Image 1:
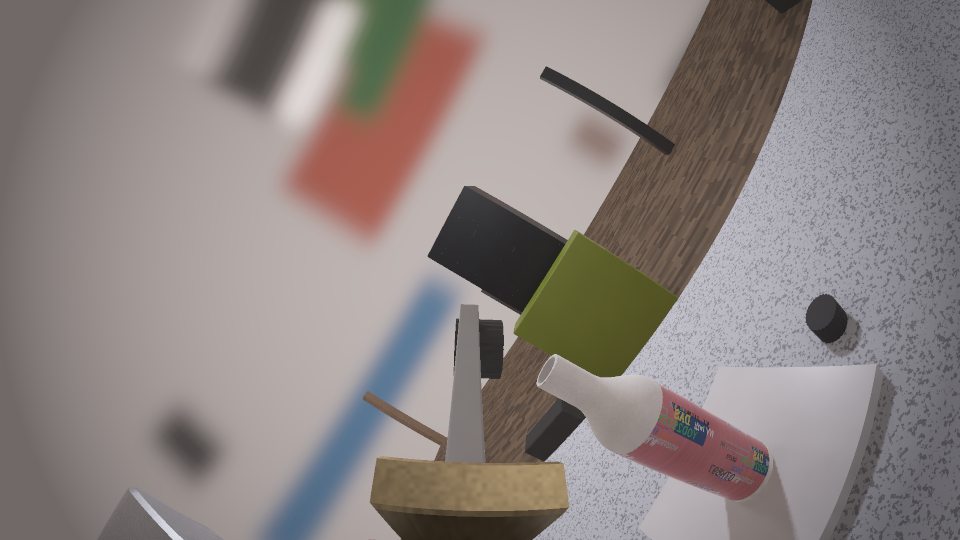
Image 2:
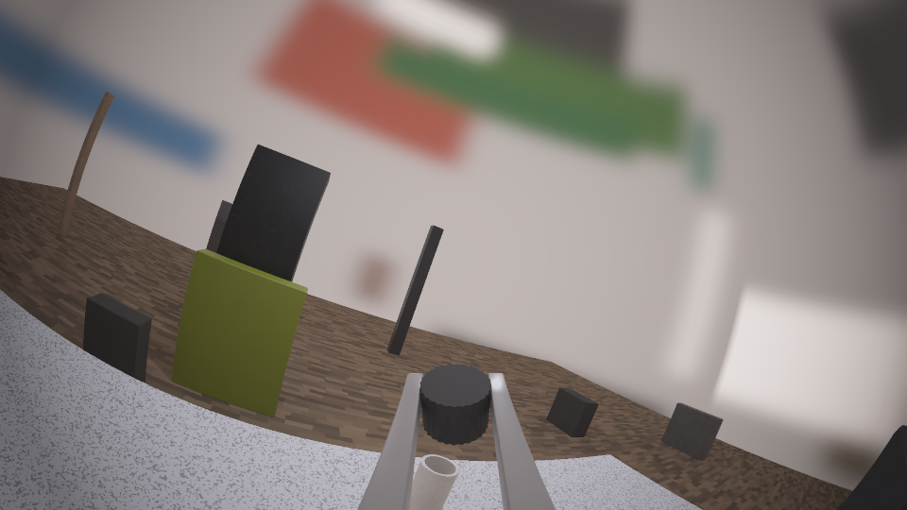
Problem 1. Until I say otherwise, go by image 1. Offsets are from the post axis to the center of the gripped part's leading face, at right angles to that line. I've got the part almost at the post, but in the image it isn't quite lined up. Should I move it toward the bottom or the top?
top
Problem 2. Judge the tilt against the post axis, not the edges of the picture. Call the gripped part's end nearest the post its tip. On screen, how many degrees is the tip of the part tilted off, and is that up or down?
28°, up
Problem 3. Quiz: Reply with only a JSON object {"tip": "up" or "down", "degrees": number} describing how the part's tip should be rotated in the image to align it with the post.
{"tip": "down", "degrees": 28}
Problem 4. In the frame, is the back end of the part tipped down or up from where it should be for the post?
down
